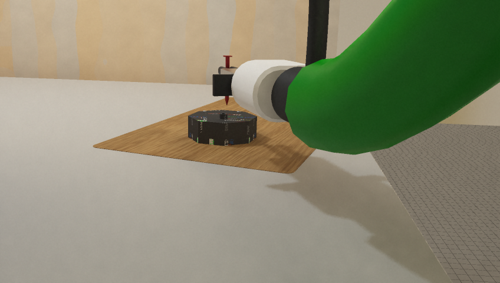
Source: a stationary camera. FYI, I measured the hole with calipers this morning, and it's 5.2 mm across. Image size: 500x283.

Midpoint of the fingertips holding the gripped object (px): (226, 70)

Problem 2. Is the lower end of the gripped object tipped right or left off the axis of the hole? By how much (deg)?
0.0°
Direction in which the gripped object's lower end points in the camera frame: [-0.03, 0.97, 0.24]

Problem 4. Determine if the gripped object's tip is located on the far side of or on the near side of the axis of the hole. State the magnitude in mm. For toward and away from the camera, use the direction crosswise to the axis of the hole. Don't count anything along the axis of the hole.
Can't tell exactly from this view: probably between 10 mm to the near side and 14 mm to the far side. A closer look or another angle would help.
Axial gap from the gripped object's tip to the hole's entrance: 10 mm
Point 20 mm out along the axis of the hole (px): (223, 95)
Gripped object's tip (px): (226, 105)
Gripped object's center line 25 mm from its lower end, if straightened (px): (227, 82)
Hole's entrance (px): (223, 113)
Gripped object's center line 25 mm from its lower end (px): (227, 82)
